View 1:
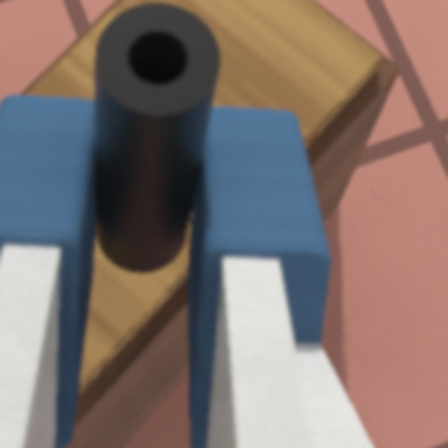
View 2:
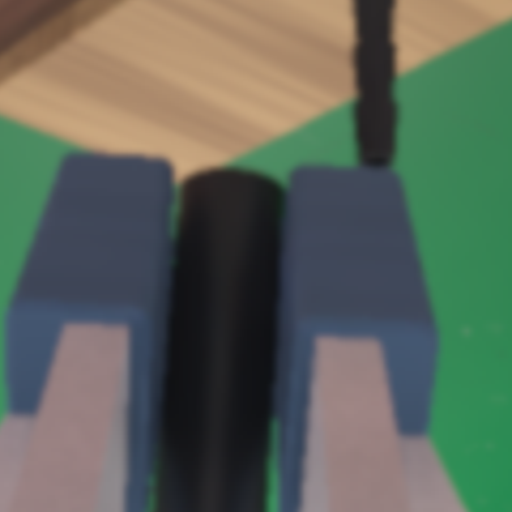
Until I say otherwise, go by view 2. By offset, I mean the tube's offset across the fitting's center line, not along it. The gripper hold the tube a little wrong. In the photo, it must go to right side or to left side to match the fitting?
Right side
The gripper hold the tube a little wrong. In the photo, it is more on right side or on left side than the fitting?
Left side
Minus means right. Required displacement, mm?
-12.4 mm
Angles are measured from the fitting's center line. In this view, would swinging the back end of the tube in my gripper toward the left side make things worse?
Yes
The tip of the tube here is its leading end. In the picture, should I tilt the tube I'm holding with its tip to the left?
Yes
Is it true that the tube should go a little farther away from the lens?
No
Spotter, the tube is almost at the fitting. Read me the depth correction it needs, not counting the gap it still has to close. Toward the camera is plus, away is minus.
+1.1 mm
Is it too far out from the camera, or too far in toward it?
Too far out from the camera, 1.1 mm.
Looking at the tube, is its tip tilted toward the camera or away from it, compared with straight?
toward
